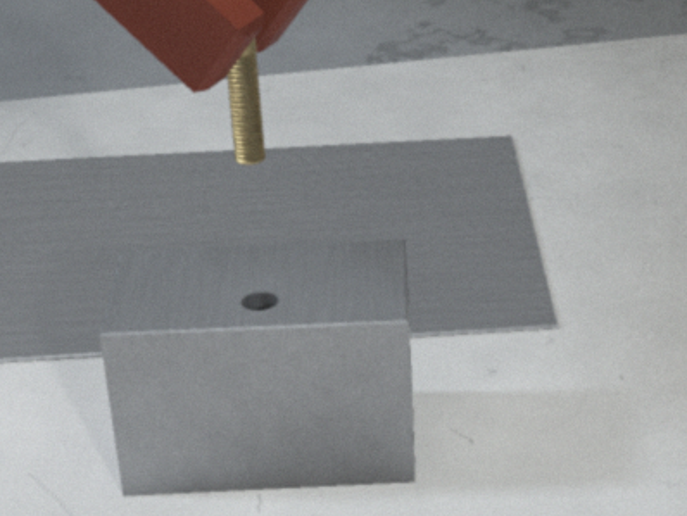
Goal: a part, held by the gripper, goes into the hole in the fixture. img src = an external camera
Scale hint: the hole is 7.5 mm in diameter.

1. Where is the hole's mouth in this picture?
(259, 301)
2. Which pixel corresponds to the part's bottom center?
(250, 158)
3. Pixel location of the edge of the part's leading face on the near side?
(250, 165)
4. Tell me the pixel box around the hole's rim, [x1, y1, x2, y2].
[240, 292, 278, 310]
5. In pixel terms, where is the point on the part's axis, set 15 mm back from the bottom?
(243, 85)
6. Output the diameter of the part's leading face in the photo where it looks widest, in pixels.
31
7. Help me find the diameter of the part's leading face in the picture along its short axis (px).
13
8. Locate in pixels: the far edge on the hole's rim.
(258, 292)
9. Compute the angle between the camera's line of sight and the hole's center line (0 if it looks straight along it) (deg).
60.4
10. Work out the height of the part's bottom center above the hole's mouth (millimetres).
31.7
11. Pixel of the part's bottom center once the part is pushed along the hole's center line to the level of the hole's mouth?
(263, 302)
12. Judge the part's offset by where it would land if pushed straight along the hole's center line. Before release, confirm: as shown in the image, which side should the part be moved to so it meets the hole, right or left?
Left
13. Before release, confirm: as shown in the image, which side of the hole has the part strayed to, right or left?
Right
